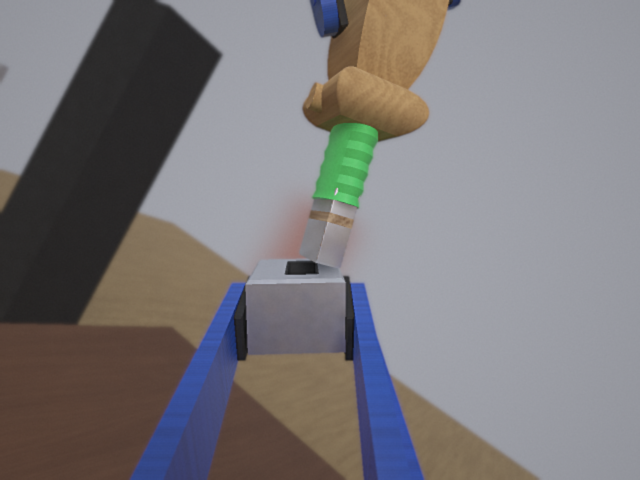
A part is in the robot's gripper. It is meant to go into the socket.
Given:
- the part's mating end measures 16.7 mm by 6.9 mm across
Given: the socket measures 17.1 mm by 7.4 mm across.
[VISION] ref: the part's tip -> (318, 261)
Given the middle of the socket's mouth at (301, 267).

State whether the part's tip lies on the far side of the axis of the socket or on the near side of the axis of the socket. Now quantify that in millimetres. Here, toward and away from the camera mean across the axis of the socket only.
Far side, 0.6 mm
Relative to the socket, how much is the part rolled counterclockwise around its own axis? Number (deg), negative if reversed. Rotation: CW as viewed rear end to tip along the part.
15.6
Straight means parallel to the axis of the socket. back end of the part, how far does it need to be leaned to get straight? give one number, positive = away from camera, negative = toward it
-7.1°
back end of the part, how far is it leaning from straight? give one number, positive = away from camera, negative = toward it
+7.1°
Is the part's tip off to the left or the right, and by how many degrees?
The left, 16.4°
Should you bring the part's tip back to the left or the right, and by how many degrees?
The right, 16.4°
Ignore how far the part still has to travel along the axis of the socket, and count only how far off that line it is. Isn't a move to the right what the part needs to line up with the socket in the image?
No
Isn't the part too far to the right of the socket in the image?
Yes
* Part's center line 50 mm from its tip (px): (368, 80)
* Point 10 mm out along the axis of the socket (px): (301, 229)
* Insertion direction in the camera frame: [0.01, 0.99, 0.13]
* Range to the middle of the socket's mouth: 11.6 cm
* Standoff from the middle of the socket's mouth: 1.4 mm
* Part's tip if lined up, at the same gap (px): (301, 261)
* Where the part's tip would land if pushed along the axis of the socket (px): (318, 266)
